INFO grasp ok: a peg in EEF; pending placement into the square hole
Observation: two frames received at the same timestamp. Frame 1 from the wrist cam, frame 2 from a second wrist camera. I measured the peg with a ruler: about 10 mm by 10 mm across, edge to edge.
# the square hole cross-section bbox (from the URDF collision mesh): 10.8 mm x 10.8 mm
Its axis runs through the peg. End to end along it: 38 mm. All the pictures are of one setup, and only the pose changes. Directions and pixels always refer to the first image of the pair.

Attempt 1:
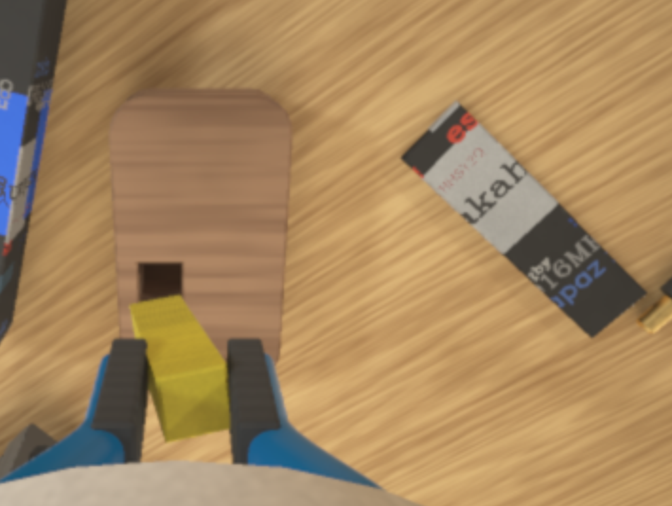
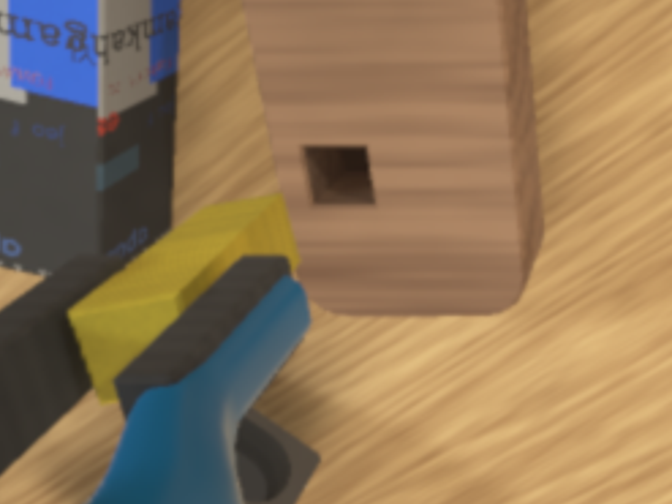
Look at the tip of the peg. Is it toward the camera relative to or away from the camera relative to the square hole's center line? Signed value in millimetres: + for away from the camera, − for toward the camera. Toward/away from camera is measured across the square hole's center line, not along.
-4.5
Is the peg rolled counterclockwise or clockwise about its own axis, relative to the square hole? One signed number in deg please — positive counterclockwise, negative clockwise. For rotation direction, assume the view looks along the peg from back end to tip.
+6.8
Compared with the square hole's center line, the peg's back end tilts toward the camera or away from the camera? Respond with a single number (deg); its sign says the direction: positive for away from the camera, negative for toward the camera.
-9.7
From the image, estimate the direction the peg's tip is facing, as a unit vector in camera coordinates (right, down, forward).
[-0.19, -0.23, 0.95]
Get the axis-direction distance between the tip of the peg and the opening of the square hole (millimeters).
31.0 mm

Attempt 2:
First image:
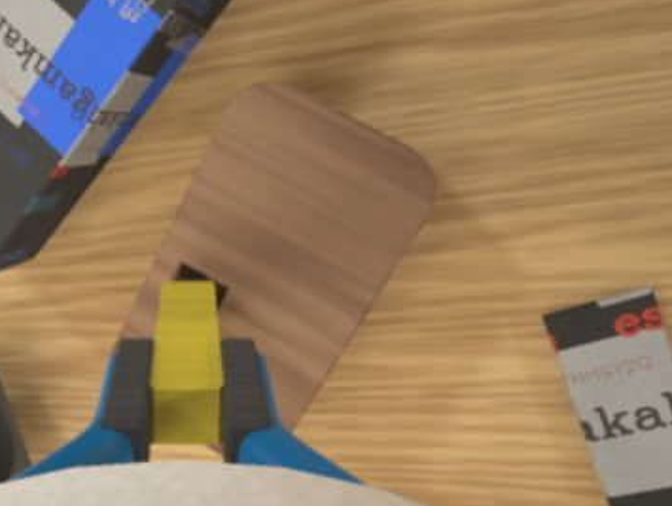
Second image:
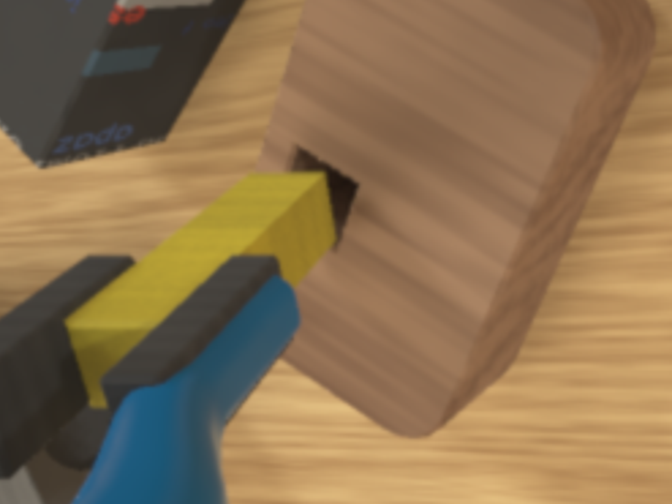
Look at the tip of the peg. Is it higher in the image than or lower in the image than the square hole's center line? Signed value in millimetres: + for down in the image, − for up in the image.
0.0
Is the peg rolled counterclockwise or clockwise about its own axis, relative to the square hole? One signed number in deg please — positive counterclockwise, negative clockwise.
+24.9
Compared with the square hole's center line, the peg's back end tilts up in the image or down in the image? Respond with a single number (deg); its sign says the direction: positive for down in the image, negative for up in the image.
+8.4
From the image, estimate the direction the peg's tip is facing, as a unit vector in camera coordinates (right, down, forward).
[0.00, -0.38, 0.93]
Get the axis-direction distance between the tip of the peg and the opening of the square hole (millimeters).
4.1 mm

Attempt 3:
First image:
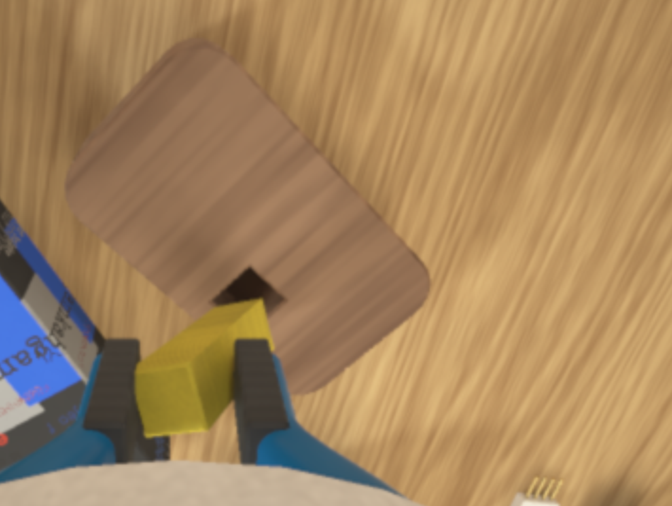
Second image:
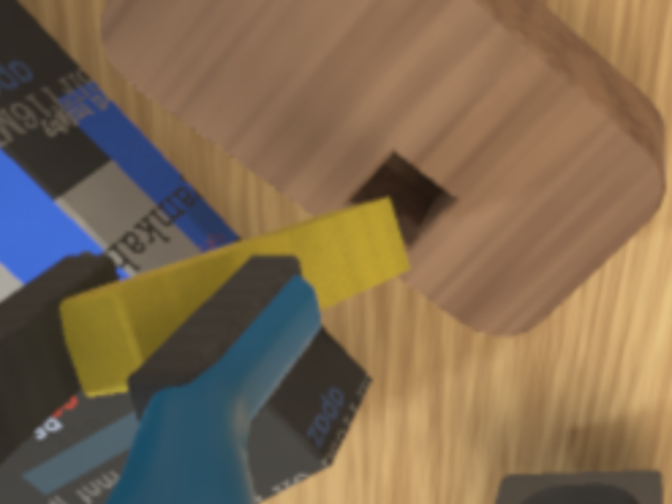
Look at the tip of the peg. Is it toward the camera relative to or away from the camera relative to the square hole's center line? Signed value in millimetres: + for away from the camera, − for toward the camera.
+1.1
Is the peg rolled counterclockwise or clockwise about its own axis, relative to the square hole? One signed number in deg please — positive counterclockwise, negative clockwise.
-27.5
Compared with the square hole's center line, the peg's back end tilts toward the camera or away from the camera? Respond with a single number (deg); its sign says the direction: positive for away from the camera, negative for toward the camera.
-17.9
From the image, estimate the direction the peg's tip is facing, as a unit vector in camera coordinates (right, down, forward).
[0.37, -0.21, 0.91]
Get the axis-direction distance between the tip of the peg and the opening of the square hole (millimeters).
7.9 mm

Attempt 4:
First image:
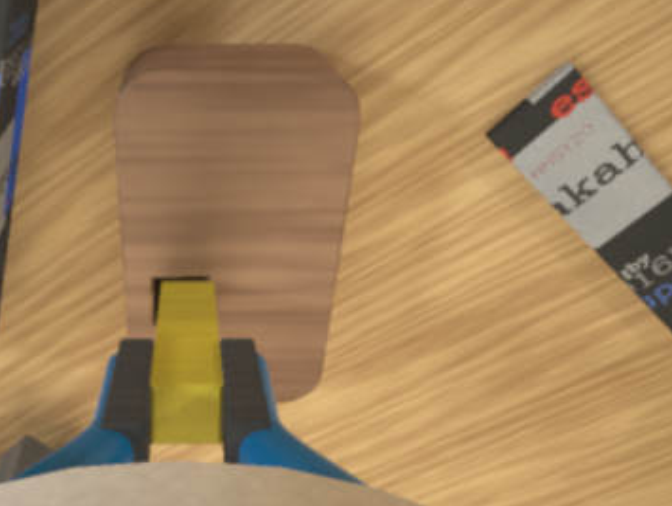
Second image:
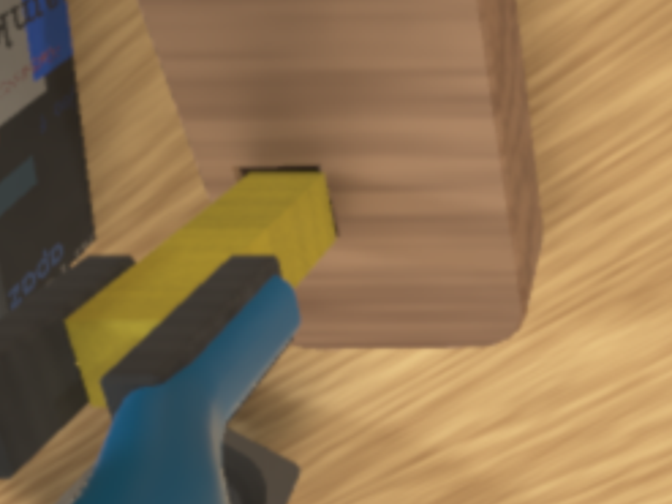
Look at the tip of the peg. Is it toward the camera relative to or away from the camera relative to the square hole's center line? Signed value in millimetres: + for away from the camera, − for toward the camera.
-0.1
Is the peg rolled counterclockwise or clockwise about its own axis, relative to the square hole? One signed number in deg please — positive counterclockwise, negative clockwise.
0.0
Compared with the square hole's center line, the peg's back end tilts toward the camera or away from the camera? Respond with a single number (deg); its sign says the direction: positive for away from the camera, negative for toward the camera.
-10.6
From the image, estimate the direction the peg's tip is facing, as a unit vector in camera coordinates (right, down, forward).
[0.00, -0.38, 0.93]
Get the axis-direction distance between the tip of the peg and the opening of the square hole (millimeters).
1.1 mm

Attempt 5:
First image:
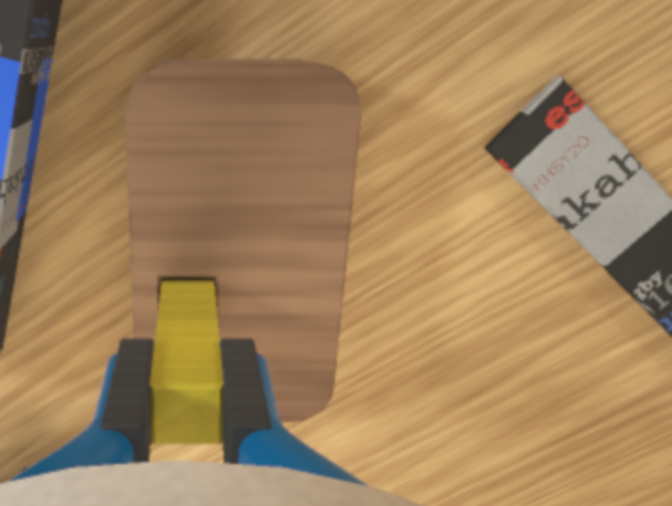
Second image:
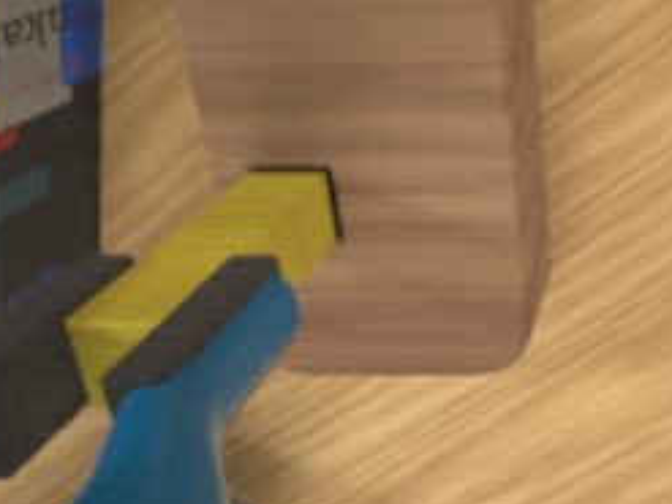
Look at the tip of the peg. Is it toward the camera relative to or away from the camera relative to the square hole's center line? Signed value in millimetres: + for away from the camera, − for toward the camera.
0.0
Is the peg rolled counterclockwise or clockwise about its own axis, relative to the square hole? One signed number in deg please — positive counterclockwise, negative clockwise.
0.0
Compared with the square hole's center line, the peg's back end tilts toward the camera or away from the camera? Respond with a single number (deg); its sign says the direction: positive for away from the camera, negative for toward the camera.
0.0
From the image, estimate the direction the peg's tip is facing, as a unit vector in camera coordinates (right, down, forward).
[0.00, -0.38, 0.93]
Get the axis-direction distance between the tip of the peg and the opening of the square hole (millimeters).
0.1 mm

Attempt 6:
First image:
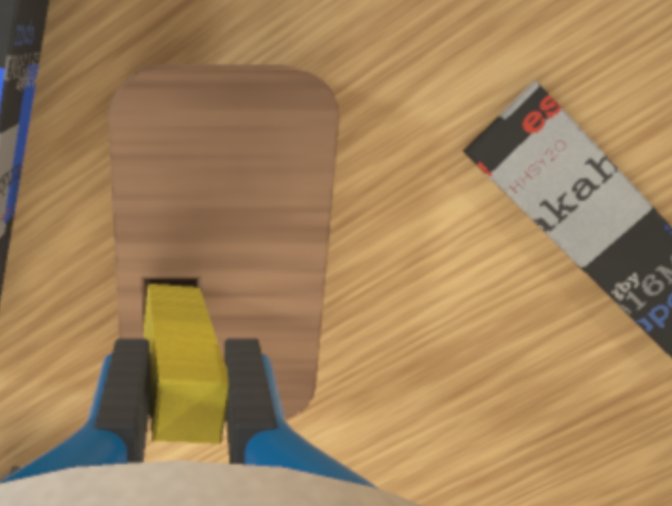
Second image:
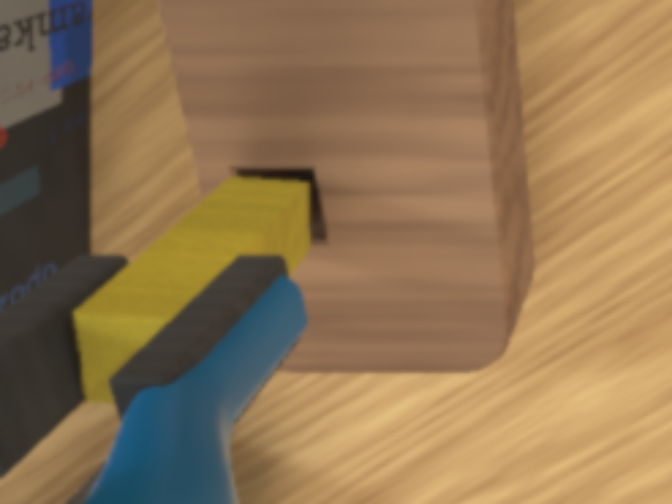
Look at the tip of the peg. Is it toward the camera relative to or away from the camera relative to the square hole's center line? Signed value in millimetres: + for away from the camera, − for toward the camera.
-0.2
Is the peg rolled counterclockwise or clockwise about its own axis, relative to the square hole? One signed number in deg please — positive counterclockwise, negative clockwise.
-7.0
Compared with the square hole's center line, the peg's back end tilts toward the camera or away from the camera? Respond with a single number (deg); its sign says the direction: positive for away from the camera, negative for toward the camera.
-2.6
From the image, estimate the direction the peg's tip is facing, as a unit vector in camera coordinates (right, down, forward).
[-0.10, -0.34, 0.94]
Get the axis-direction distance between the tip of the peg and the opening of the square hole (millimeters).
2.5 mm
